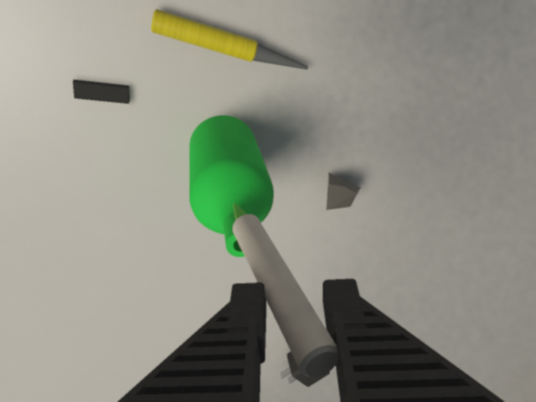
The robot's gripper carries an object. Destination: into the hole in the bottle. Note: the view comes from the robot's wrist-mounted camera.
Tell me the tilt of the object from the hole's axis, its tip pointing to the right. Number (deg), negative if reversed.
-9.6
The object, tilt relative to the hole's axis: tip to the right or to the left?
left
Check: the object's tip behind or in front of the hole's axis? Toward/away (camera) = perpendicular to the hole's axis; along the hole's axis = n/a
in front
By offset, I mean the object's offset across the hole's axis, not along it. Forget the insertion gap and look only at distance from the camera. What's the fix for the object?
Move it away from the camera.
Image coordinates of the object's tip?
(234, 204)
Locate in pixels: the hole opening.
(241, 245)
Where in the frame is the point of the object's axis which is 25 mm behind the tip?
(253, 239)
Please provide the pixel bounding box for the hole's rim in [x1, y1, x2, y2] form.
[233, 238, 249, 251]
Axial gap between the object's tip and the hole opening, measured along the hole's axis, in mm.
4.4 mm
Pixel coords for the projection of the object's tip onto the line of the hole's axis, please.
(242, 251)
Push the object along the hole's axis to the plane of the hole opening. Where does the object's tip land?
(233, 198)
